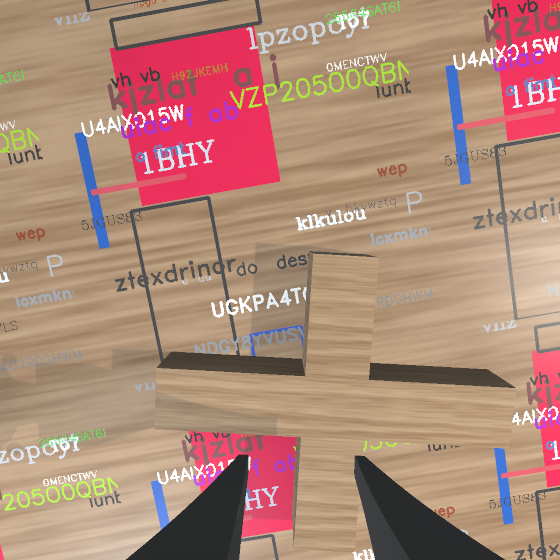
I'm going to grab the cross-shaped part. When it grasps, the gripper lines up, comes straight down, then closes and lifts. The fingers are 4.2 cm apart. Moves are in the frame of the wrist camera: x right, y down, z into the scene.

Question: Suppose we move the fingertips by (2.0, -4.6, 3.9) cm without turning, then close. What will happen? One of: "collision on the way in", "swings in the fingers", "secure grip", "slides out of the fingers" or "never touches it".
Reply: secure grip
